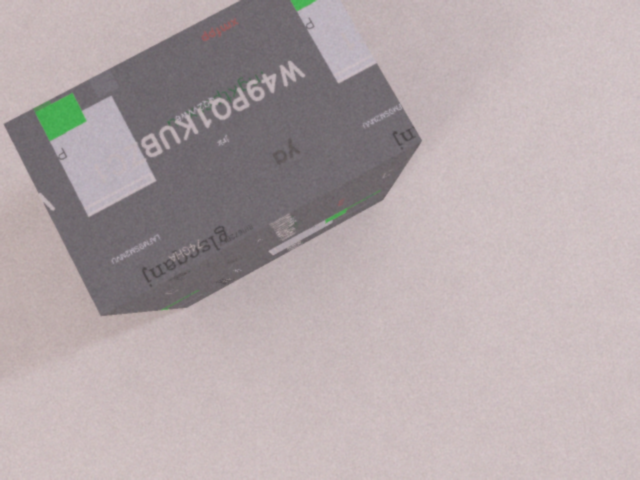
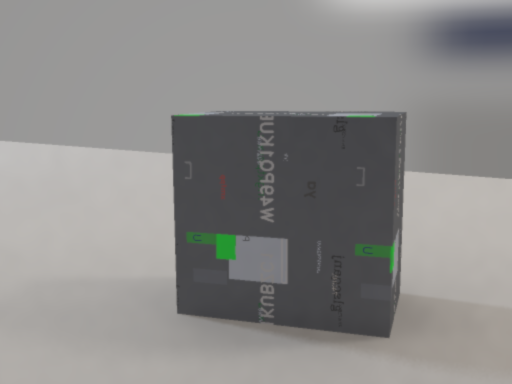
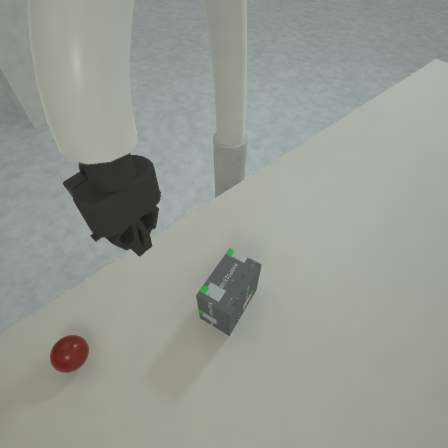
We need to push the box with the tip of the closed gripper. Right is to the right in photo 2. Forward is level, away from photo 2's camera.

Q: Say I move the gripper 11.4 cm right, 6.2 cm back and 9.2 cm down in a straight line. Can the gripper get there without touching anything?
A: No.
